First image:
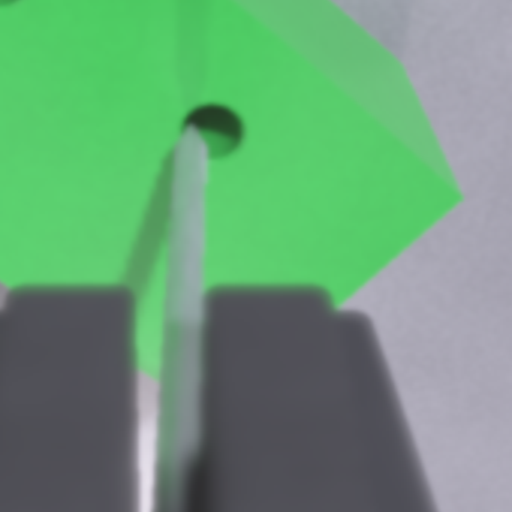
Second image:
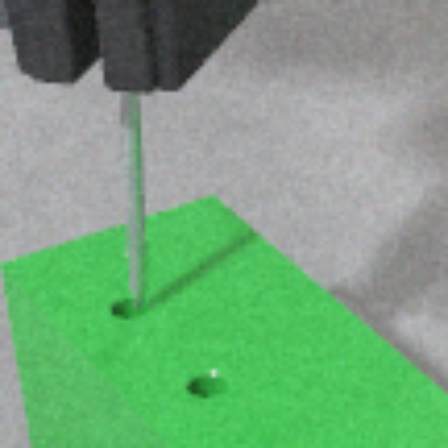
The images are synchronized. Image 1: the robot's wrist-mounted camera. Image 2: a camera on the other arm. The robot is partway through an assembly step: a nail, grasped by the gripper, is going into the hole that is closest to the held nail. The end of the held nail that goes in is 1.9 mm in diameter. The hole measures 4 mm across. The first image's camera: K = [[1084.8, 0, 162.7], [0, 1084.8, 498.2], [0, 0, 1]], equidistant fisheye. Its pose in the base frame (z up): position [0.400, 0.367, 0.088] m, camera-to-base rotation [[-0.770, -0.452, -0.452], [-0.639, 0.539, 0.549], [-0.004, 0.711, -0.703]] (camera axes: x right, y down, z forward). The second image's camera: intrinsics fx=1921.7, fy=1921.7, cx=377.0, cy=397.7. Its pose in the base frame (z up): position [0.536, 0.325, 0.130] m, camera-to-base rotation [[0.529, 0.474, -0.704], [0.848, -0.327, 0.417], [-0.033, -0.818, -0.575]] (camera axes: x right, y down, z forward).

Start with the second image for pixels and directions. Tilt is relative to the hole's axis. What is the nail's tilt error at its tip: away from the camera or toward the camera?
The tip is off by 3° toward the camera.

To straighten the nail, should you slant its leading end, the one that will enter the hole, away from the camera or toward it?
away

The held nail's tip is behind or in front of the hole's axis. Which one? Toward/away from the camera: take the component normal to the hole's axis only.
in front

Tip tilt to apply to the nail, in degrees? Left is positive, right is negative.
-4°

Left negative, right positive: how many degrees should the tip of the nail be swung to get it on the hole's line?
4°
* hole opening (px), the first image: (212, 133)
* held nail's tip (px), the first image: (191, 126)
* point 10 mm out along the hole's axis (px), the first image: (217, 210)
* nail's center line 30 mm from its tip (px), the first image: (176, 474)
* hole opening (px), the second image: (130, 306)
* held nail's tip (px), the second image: (139, 310)
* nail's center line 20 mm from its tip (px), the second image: (131, 131)
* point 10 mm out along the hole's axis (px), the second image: (120, 222)
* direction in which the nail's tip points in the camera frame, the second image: [-0.02, 0.85, 0.53]
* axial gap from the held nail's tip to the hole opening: 0.2 mm
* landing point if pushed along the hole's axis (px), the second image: (139, 311)
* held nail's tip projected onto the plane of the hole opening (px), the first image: (191, 125)
